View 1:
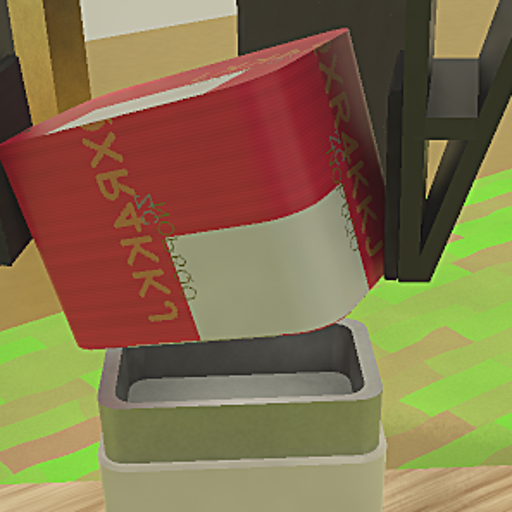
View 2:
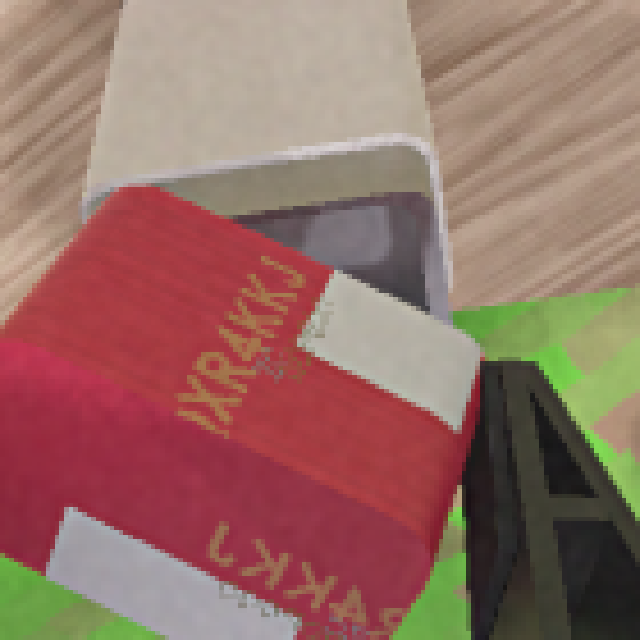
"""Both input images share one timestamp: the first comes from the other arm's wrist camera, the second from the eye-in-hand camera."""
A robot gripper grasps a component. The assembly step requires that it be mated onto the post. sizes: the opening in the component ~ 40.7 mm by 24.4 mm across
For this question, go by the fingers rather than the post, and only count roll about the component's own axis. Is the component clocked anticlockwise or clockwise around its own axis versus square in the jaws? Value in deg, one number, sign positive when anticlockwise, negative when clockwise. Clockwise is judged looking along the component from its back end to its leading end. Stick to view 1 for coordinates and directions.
-17
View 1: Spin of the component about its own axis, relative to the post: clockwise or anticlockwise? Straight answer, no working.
clockwise
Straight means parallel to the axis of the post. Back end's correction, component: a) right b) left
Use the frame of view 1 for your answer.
a
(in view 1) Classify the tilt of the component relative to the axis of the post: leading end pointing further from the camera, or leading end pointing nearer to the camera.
nearer
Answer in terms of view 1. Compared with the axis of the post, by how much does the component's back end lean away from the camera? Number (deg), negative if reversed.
8
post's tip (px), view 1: [238, 360]
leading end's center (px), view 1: [235, 298]
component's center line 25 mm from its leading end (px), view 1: [177, 121]
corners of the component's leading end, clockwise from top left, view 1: [62, 353], [164, 274], [414, 242], [335, 332]
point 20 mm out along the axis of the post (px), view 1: [233, 231]
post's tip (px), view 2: [270, 297]
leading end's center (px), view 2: [267, 354]
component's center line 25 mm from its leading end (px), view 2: [187, 504]
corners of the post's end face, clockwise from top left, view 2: [72, 242], [433, 186], [455, 351], [126, 396]
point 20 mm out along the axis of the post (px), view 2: [268, 421]
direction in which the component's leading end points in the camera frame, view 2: [0.36, -0.60, 0.72]
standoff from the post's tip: 9.9 mm
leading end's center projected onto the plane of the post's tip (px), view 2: [268, 296]
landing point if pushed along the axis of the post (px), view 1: [237, 359]
